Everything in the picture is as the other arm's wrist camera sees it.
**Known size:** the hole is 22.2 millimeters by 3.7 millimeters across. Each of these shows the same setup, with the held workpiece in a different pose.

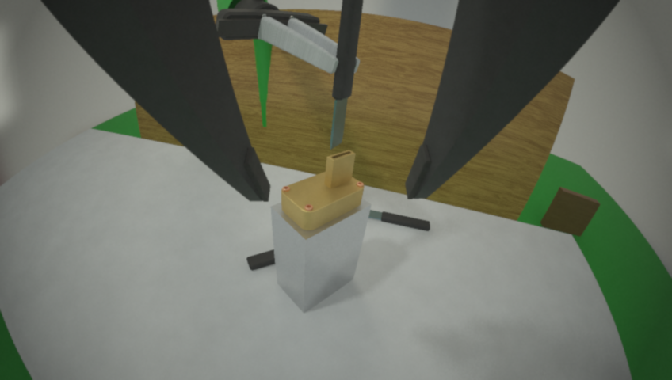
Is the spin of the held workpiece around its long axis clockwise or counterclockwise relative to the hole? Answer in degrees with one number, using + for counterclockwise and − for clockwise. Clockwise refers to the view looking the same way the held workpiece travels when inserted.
19
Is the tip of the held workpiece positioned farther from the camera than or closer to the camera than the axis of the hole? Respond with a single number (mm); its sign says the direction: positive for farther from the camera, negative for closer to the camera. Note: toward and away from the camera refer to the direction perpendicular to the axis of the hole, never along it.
2.1
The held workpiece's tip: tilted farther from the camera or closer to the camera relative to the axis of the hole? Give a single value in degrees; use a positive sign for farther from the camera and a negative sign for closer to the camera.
0
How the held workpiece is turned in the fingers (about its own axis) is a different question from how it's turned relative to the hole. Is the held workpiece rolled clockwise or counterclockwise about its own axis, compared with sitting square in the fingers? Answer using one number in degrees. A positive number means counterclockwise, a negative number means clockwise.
19
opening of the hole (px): [341, 154]
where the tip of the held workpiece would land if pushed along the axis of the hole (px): [335, 152]

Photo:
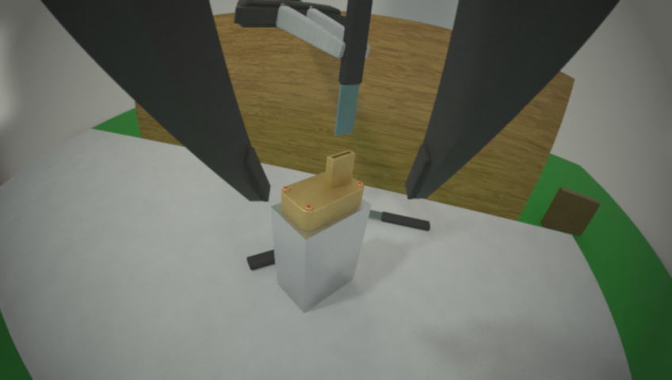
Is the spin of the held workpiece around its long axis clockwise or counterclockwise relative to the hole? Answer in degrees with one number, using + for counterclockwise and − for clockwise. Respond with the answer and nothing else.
0
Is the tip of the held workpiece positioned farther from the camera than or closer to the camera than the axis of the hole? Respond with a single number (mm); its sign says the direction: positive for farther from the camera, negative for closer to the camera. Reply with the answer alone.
-0.2
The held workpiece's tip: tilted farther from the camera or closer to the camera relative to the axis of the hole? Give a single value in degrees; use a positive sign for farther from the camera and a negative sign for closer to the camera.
0
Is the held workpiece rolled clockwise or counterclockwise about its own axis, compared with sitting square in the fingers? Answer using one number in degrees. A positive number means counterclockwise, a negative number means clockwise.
9
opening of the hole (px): [341, 154]
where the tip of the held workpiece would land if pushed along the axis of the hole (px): [341, 154]

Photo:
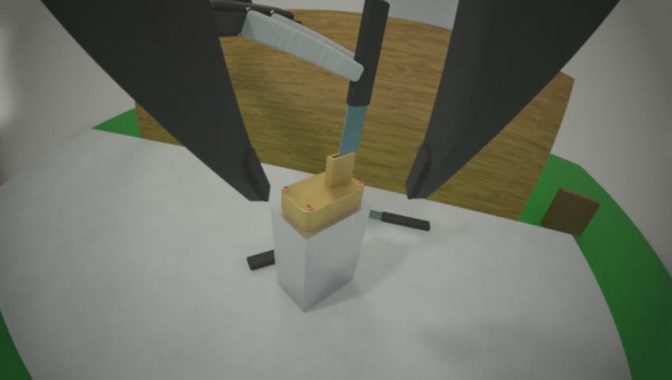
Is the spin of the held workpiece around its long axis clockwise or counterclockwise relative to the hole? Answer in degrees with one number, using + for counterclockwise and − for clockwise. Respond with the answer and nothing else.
-4
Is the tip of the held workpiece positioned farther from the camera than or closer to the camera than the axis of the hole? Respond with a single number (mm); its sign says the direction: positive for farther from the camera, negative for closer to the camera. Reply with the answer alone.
-4.3
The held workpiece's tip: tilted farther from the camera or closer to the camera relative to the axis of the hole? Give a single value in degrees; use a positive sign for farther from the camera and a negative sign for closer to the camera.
0
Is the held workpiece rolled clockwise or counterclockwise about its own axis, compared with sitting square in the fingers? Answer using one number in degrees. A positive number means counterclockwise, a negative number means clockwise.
-27
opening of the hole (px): [341, 154]
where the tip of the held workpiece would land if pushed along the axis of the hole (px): [347, 157]

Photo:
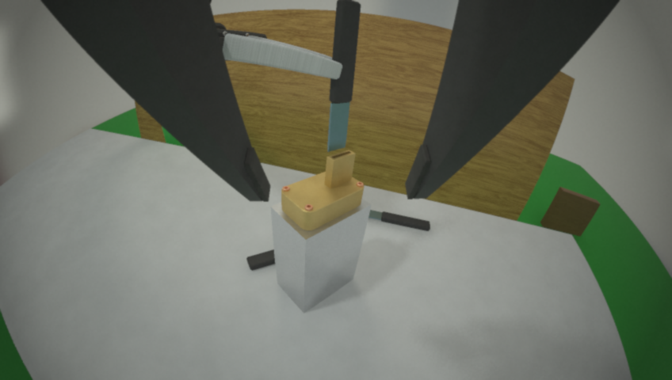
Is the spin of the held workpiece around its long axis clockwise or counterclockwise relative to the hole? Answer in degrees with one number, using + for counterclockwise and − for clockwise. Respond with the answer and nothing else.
-2
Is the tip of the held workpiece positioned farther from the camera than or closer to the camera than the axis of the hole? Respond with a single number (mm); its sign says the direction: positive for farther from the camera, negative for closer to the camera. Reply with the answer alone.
5.0
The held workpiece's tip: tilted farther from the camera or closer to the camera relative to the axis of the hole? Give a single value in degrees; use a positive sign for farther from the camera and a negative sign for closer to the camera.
-2
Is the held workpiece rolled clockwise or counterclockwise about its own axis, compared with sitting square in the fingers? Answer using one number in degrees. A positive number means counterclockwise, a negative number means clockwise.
-30
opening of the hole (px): [341, 154]
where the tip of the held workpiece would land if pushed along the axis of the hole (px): [336, 151]

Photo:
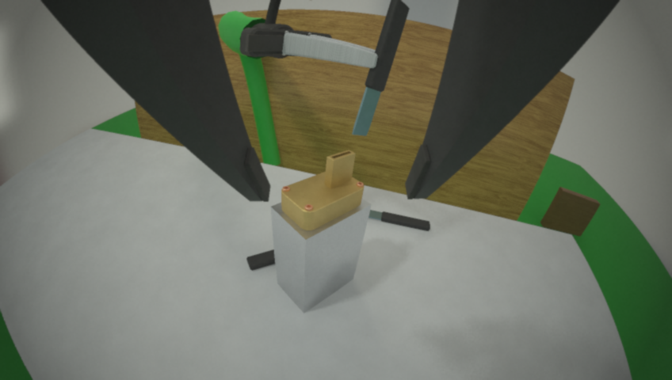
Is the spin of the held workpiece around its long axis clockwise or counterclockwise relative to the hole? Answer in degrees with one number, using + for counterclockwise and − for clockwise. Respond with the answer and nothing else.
0
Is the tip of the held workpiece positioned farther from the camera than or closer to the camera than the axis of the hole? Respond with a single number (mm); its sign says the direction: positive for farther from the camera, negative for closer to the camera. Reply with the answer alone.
13.2
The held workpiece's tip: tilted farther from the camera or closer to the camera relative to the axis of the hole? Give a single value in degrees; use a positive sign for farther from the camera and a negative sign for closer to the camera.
-11
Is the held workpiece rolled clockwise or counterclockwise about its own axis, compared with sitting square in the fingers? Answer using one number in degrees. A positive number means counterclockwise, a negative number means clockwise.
-6
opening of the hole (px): [341, 154]
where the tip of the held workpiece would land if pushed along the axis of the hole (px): [357, 150]

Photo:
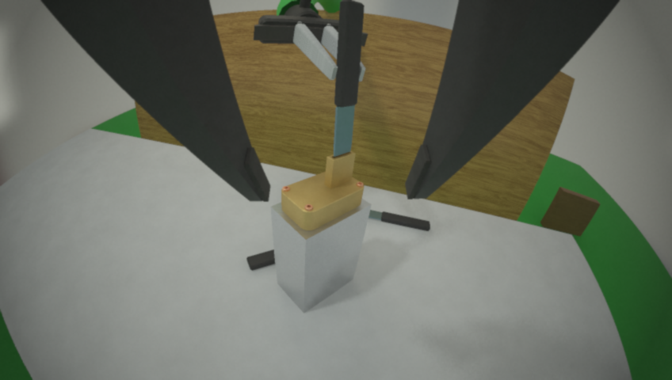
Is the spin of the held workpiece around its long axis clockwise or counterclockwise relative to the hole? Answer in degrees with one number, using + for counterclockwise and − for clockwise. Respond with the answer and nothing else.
0
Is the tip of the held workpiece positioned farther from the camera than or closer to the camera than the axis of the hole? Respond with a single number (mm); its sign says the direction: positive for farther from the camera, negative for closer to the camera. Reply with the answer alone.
-0.5
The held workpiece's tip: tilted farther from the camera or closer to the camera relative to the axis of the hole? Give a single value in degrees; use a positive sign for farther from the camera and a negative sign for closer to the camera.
-3
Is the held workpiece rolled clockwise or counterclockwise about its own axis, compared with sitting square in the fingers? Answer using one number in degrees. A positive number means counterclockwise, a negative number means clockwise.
22
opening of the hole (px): [341, 154]
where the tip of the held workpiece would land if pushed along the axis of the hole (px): [342, 155]
